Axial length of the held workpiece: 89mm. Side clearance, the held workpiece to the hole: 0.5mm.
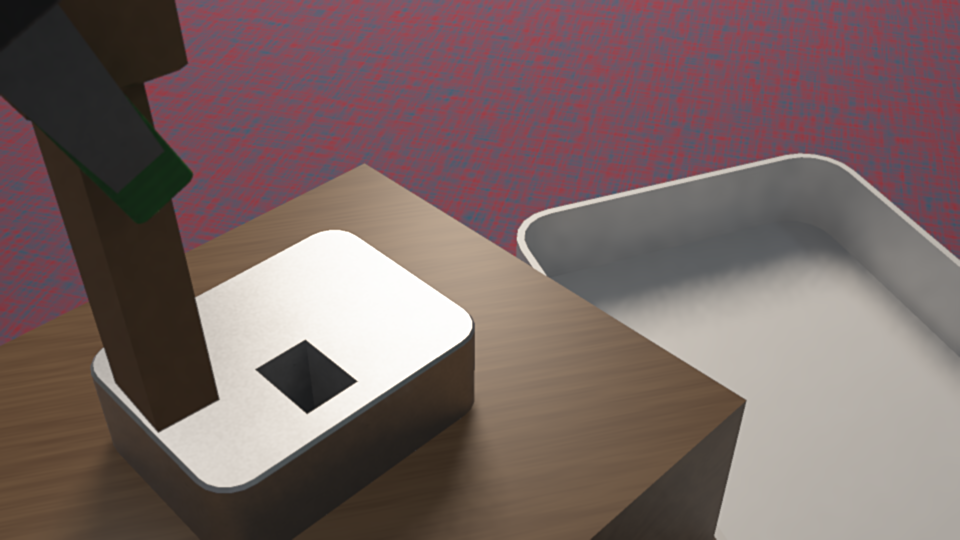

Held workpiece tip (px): (167, 394)
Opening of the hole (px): (306, 375)
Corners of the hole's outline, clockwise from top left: (254, 369), (305, 339), (358, 381), (307, 414)
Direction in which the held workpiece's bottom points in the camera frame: [0.02, 0.79, 0.61]

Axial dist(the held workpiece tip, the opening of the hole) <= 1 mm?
No
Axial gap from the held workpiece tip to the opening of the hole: 16.4 mm
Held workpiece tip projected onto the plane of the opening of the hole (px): (184, 457)

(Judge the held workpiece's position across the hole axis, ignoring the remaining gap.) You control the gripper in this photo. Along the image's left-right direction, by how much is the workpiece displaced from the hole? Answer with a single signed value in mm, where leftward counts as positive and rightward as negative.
+24.8 mm

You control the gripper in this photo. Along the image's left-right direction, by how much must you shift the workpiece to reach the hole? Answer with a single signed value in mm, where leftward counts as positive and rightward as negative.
-24.8 mm

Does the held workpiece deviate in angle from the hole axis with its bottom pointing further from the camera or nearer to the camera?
Nearer

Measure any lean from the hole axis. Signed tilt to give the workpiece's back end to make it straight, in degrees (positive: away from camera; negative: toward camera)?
-2°

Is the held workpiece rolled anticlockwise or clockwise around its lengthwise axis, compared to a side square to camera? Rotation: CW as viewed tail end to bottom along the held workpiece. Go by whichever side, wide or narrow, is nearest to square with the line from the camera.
Anticlockwise

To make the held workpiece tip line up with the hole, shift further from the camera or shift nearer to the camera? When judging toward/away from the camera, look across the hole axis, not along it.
Further

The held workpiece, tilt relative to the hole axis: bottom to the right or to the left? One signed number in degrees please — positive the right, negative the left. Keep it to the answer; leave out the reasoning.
1

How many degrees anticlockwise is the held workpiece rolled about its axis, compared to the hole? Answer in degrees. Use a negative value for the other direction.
-4
